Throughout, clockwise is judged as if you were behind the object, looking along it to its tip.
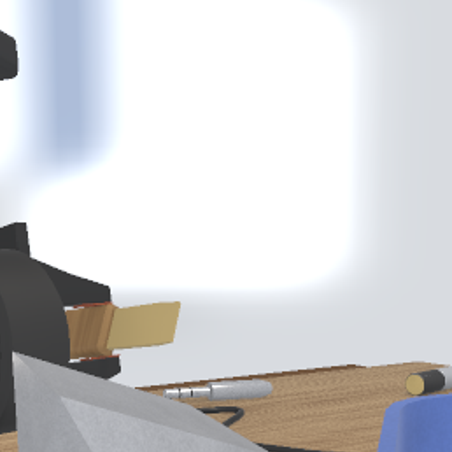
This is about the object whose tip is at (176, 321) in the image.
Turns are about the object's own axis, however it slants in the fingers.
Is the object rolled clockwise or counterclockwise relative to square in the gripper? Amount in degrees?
Counterclockwise, 25°
